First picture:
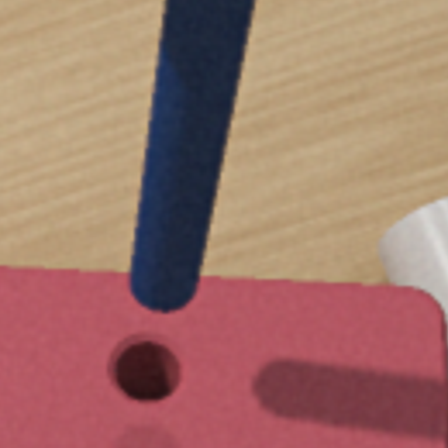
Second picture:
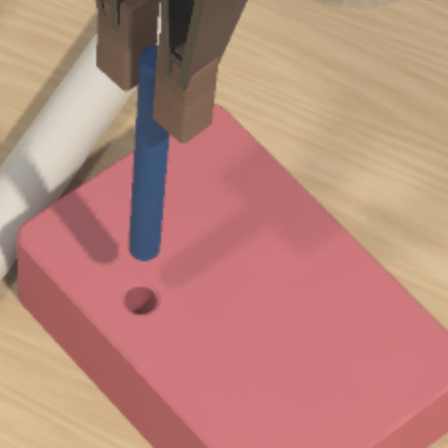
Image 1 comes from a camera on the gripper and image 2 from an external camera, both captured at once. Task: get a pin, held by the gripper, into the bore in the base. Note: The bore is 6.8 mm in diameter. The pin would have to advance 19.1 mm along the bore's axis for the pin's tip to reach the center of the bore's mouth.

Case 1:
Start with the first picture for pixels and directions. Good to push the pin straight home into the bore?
Yes. It's lined up and straight, so push it straight in.

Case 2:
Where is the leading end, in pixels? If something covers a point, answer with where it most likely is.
(162, 285)

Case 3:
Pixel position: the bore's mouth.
(148, 368)

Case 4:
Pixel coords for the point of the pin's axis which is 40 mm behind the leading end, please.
(202, 44)

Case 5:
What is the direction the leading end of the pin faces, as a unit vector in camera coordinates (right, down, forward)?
[0.09, 0.39, 0.92]

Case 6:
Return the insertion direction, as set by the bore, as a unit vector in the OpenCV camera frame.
[0.09, 0.39, 0.92]

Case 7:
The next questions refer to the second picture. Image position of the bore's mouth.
(140, 298)

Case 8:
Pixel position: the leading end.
(144, 249)

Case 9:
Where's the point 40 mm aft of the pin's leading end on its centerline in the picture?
(152, 134)

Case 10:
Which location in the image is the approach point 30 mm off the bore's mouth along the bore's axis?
(146, 219)

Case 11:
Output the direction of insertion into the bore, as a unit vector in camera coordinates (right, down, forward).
[-0.03, 0.45, 0.89]

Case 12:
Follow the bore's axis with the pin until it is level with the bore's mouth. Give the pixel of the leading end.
(140, 298)

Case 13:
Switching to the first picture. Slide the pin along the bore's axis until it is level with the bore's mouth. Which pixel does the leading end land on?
(148, 368)
